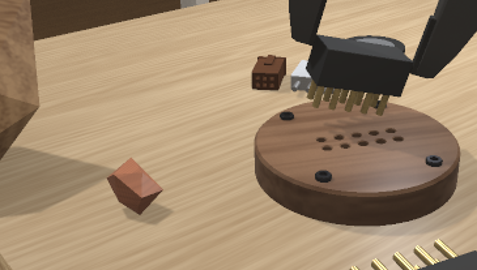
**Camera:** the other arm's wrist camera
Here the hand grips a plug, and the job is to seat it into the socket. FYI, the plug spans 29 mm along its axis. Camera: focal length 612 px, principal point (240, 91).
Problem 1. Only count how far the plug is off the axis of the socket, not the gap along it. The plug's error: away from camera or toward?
Away from the camera.
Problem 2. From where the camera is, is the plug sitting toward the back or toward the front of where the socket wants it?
back
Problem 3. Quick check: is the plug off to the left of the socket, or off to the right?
It's off to the left.
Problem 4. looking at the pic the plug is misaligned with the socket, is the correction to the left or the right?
to the right
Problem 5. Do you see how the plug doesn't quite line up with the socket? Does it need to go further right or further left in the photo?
It needs to go further right.
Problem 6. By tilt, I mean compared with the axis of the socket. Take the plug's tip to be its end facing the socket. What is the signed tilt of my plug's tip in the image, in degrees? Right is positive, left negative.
-16°
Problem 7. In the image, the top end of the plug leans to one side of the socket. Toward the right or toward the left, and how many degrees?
Toward the right, 16°
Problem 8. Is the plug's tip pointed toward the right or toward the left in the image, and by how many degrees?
Toward the left, 16°
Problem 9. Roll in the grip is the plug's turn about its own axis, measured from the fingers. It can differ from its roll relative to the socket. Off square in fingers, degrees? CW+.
-22°
